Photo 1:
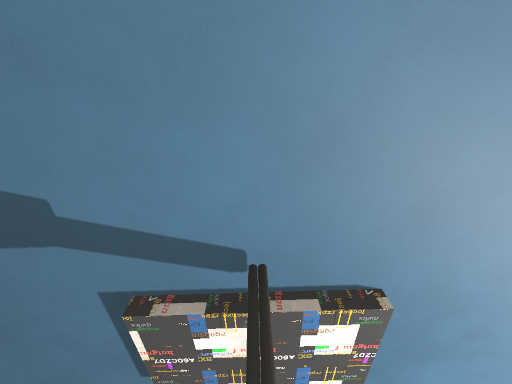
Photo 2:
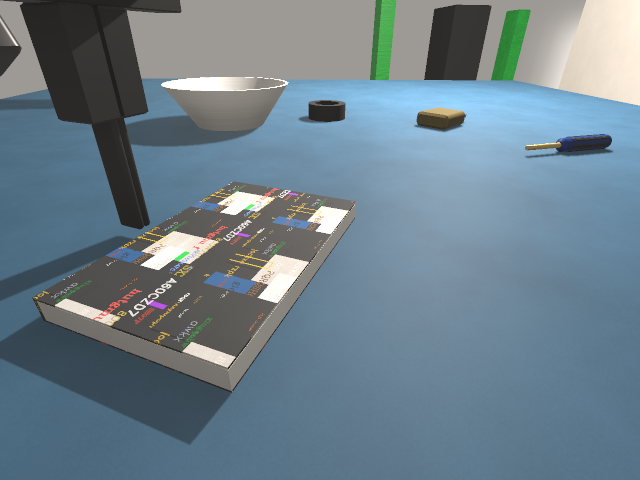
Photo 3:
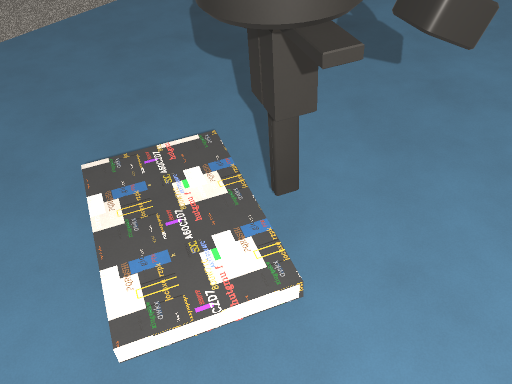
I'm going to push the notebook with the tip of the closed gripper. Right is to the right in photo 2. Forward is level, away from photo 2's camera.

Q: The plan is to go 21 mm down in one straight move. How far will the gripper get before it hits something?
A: About 6 mm
